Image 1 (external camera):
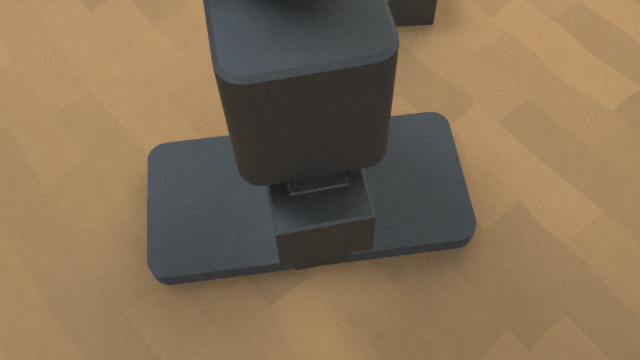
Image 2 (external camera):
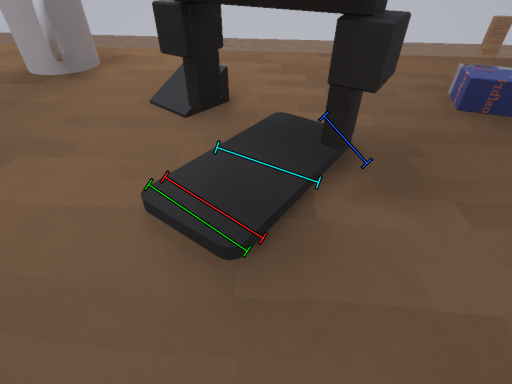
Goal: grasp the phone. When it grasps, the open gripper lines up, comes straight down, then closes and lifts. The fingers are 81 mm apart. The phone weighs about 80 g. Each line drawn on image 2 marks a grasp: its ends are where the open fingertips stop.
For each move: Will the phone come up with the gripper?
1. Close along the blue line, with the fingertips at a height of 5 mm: No
